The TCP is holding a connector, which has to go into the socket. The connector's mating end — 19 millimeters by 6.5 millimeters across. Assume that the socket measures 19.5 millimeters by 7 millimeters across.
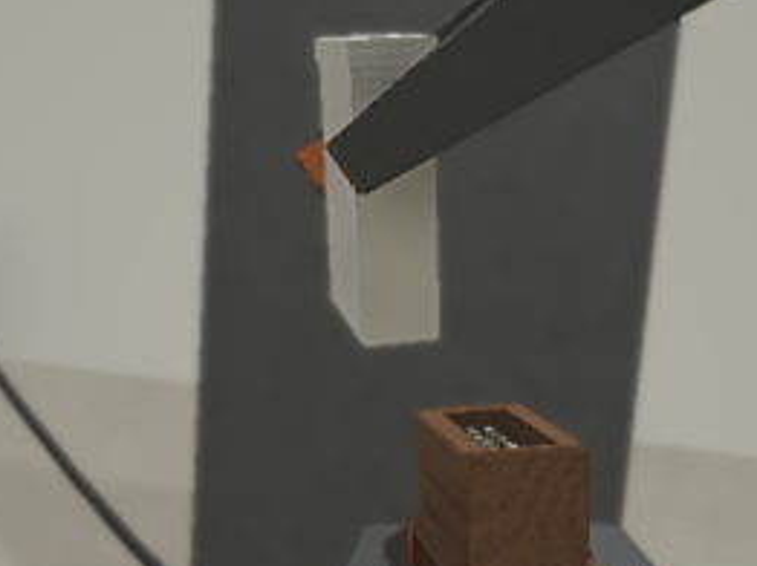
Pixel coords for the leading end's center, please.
(381, 320)
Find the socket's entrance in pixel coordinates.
(495, 427)
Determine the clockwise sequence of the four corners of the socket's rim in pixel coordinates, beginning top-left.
(440, 412), (504, 407), (558, 443), (485, 449)
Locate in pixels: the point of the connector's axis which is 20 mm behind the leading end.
(372, 87)
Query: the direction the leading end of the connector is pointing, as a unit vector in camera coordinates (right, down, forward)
[0.03, 0.95, 0.32]
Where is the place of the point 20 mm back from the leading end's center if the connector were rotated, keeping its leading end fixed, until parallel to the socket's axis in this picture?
(370, 88)
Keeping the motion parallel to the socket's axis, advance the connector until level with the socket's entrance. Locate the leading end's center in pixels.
(388, 455)
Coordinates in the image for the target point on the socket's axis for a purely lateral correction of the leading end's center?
(492, 302)
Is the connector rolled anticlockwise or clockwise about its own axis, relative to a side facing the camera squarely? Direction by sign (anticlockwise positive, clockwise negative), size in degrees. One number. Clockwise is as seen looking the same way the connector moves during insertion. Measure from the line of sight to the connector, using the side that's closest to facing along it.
+9
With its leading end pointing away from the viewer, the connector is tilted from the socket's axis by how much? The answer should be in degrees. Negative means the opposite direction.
+6
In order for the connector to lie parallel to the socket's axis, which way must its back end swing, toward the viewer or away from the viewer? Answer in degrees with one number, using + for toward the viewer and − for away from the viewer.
-6
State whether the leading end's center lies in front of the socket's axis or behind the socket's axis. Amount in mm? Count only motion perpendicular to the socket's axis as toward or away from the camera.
In front, 11.4 mm
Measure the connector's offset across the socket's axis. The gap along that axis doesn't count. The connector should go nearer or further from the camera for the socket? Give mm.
Further, 11.4 mm.
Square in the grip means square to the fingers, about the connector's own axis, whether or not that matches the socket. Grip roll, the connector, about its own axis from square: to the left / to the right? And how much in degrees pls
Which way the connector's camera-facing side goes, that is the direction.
0°
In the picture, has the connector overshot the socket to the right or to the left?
It has overshot to the left.
